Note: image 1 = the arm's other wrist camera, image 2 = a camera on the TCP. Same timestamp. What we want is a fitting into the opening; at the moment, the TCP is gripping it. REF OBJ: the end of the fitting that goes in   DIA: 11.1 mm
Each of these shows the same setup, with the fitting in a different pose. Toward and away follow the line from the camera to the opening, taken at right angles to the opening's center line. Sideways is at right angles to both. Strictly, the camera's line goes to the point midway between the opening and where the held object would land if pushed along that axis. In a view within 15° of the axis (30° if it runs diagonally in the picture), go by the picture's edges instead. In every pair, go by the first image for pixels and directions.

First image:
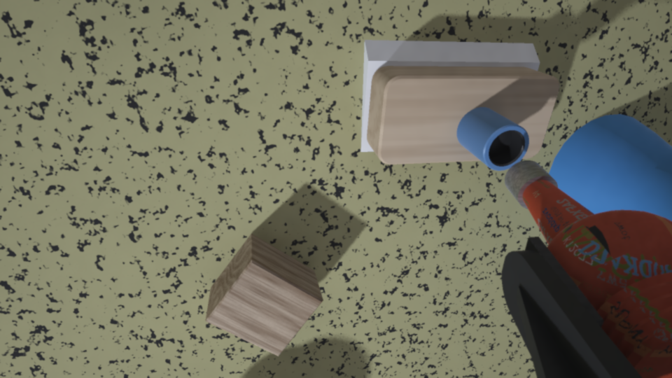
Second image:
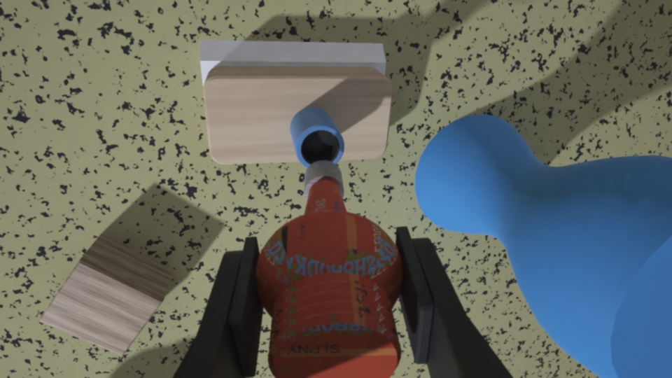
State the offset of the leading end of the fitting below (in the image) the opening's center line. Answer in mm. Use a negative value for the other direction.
3.9

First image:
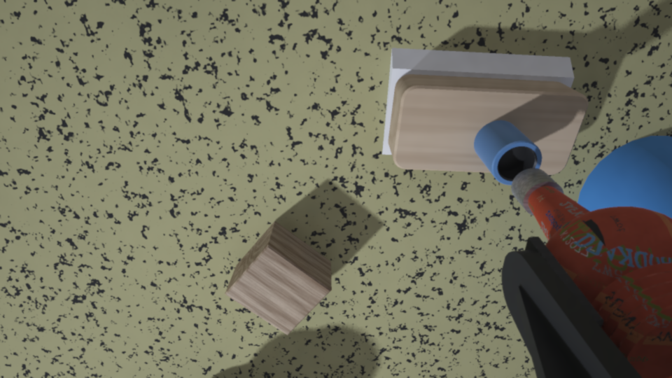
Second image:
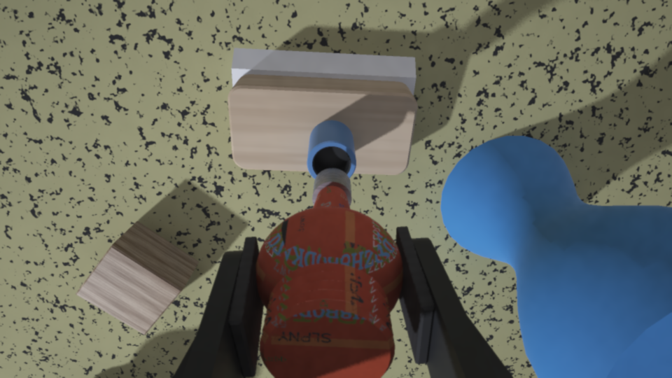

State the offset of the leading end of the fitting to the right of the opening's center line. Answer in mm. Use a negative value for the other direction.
-1.3

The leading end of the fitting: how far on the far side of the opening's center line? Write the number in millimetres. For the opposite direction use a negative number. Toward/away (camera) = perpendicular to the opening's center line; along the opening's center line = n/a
1.5
